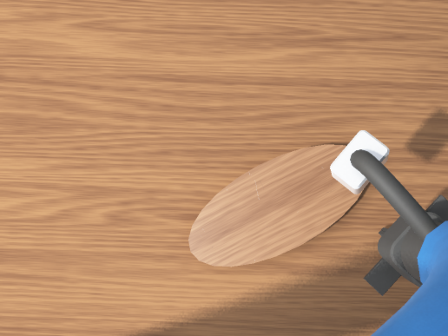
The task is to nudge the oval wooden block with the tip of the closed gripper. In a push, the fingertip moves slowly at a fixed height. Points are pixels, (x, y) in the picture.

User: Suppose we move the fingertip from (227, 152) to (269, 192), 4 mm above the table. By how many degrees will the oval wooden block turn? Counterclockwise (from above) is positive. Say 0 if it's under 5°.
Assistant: 0
